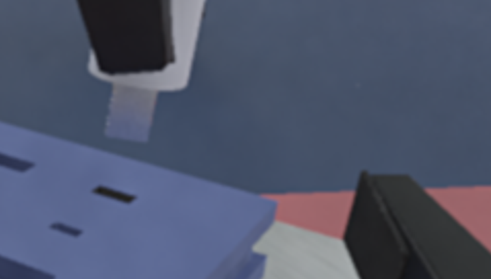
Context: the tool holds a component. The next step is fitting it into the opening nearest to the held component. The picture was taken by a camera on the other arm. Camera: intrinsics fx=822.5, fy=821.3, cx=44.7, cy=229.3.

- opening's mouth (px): [114, 194]
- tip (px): [126, 136]
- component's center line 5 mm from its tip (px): [131, 109]
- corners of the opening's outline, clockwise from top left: [89, 192], [99, 185], [138, 196], [128, 204]
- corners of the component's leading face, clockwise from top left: [105, 130], [146, 137], [147, 142], [105, 136]
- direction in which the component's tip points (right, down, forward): [-0.13, 0.89, 0.45]
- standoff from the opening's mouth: 10.0 mm
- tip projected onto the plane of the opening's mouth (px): [121, 188]

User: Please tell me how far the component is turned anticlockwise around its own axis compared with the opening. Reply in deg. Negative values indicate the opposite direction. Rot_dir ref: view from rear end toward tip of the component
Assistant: 27.4

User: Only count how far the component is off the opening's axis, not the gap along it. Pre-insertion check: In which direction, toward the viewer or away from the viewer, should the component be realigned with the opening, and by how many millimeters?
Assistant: Toward the viewer, 2.7 mm

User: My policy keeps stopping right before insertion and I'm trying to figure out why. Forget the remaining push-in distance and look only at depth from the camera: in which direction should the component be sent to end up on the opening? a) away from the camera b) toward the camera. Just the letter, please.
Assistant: b

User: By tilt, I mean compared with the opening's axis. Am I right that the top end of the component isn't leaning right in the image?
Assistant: No

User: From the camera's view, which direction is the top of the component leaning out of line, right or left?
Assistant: Right
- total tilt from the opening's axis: 5.6°
